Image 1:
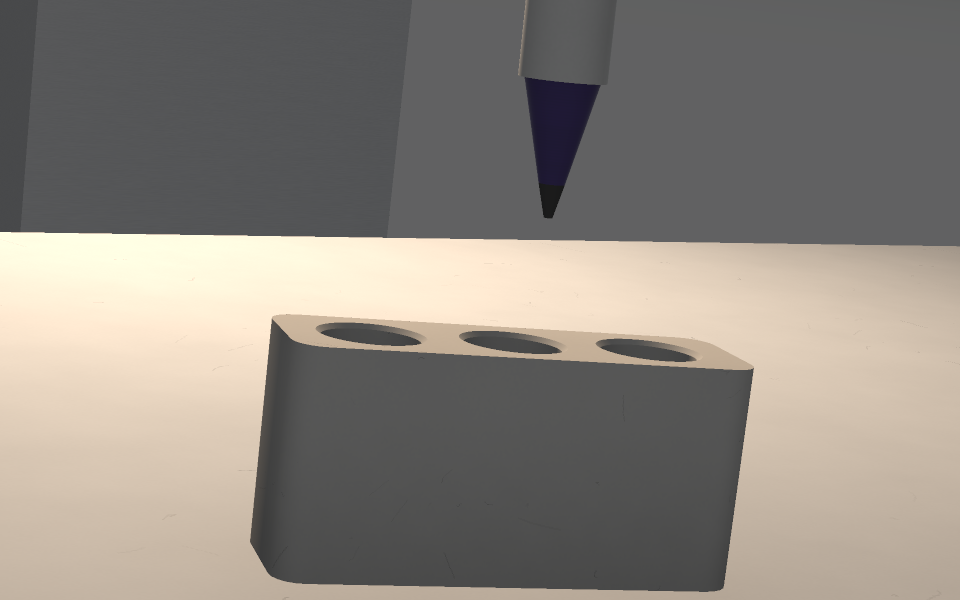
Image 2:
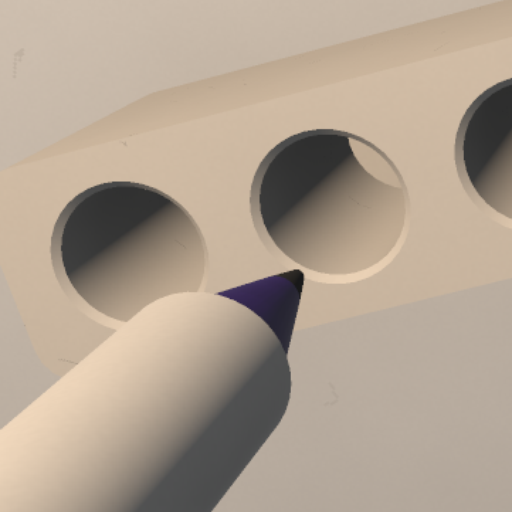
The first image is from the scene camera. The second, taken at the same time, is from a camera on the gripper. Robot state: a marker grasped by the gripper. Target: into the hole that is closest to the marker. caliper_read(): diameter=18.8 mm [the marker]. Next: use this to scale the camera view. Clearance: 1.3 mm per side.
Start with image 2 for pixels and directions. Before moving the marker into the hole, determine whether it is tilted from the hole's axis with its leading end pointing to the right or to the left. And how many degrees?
0.7 degrees right
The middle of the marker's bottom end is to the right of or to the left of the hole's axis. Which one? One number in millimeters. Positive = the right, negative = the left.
4.2
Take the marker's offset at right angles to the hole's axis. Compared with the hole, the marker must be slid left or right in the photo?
Left
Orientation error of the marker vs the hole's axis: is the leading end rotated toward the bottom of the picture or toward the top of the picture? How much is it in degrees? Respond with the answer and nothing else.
0.4 degrees up
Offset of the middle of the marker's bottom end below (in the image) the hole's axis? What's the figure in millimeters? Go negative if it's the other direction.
0.4
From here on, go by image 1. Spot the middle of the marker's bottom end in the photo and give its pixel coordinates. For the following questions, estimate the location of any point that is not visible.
(548, 217)
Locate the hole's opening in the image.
(513, 342)
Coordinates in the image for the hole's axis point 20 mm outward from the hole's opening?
(524, 249)
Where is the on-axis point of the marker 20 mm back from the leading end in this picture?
(558, 123)
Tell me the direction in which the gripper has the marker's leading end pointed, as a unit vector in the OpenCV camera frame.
[-0.10, 0.98, 0.17]
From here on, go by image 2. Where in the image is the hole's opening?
(330, 207)
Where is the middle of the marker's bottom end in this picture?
(297, 276)
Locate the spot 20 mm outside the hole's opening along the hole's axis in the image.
(283, 253)
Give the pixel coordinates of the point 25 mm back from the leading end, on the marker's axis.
(219, 358)
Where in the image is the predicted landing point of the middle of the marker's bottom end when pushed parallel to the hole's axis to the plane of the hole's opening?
(359, 210)
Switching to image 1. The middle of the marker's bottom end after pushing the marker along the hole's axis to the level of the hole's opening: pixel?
(532, 344)
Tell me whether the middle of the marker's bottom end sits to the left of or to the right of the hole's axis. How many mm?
4.2 mm right
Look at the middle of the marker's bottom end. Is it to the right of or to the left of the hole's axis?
right
